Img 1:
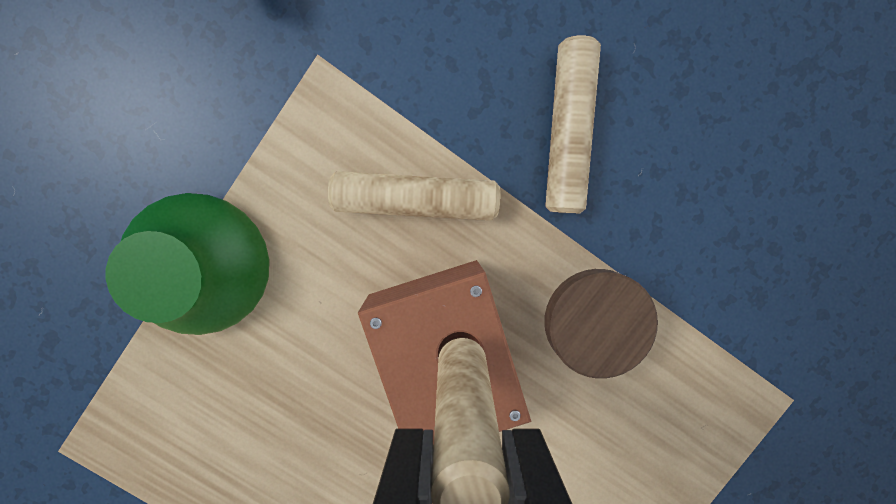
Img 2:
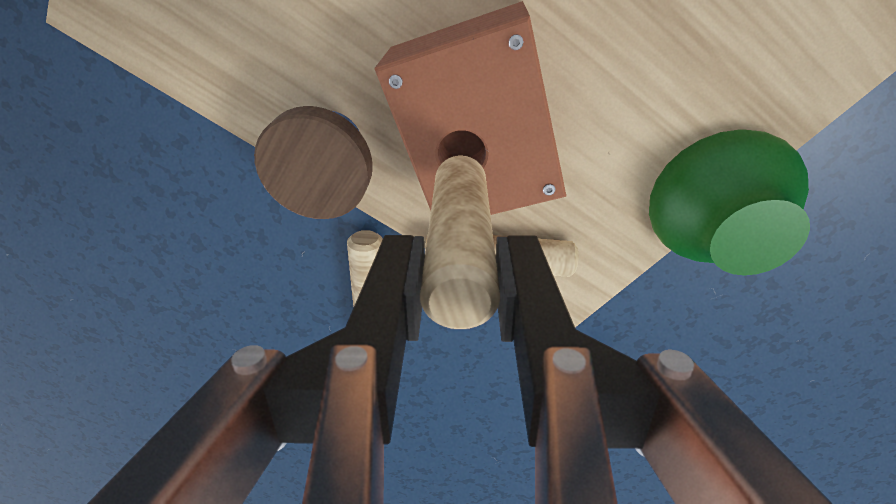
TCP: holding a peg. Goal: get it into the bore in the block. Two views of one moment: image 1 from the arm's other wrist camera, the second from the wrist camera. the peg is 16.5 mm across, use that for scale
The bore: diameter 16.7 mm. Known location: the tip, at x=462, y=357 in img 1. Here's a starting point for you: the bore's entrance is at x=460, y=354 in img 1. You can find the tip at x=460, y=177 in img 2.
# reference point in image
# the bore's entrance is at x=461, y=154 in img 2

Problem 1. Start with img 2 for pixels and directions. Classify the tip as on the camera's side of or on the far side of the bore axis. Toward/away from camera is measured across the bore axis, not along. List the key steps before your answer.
Img 2: tip at x=460, y=177, bore at x=461, y=154
Img 1: tip at x=462, y=357, bore at x=460, y=354
Let g be the gap along the axis, d the offset away from img 2's camera, and s the offset to the right in img 2
s ≈ 0.4 mm
In img 2 it looks 7.5 mm out along the axis: 0.4 g + 0.92 d = 7.5
In img 1 it looks 1.4 mm out along the axis: 0.34 g - 0.91 d - 0.25 s = 1.4
Solving: g = 12.1 mm, d = 2.9 mm
Answer: far side

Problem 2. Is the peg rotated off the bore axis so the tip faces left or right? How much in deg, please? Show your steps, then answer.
Tip at x=460, y=177
50 mm back along its center line: x=460, y=256
If it were straight, that would be at x=451, y=270
The difference has a component of 7.3 px right
At about 4.2 px/mm, that's 7.3 / 4.2 = 1.7 mm
Its tail end leans asin(1.7 / 50) = 2° that way, so its tip points left
Answer: 2° left

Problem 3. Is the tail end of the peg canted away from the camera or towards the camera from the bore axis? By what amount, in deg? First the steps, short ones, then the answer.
If it were straight, the peg would be seen about 26° from end-on
It's seen about 22° from end-on
Its tail end leans 26 - 22 = 4° towards the camera, so its tip points away from the camera
Answer: 4° towards
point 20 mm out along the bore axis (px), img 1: x=464, y=374
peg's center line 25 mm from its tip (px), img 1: x=464, y=394
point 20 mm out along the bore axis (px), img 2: x=459, y=180
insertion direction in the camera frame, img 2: [0.07, -0.58, 0.81]
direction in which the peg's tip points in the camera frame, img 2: [0.03, -0.51, 0.86]
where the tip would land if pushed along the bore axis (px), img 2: x=462, y=162
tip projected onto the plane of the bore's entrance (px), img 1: x=459, y=346

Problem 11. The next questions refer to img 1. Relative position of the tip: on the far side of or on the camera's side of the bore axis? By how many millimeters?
2.9 mm to the camera's side
